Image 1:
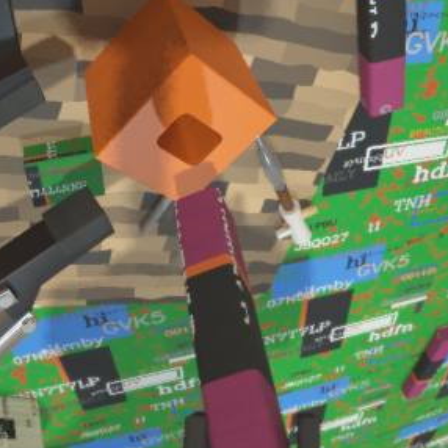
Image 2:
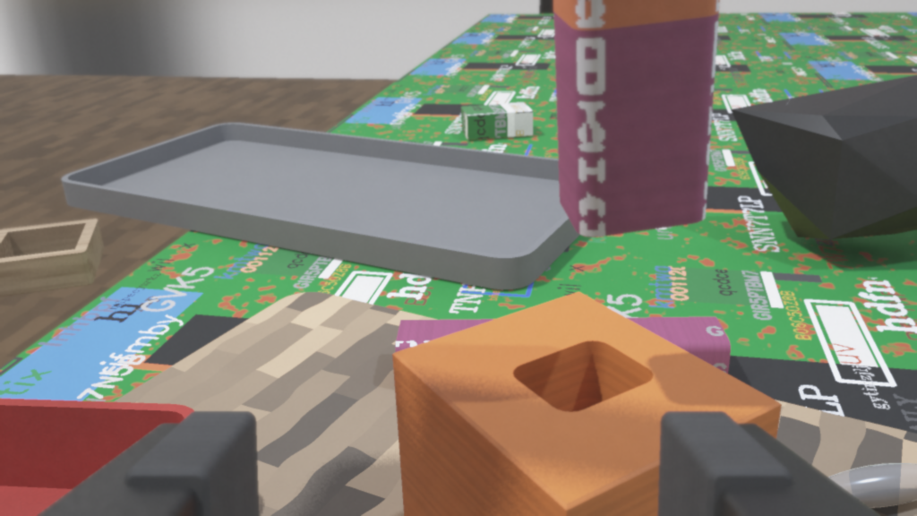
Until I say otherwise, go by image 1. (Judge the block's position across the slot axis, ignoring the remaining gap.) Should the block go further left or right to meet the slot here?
right
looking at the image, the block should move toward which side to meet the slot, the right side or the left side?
the right side
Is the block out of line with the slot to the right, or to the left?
left
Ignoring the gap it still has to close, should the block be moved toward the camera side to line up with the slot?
Yes
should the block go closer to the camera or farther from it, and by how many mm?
closer to the camera, 5 mm
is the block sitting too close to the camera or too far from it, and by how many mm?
too far from the camera, 5 mm
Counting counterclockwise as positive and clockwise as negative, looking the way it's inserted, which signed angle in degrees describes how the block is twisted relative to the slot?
-25°
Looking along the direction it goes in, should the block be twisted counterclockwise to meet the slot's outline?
Yes.
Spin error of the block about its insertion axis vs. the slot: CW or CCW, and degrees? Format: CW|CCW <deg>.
CW 25
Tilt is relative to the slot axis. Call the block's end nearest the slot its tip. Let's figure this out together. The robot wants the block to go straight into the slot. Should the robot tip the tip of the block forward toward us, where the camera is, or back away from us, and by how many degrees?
Forward toward us, 3 degrees.
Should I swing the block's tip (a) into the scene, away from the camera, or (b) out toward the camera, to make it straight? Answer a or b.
b
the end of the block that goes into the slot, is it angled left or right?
right
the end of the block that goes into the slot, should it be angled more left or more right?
left
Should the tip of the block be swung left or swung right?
It should be swung left.
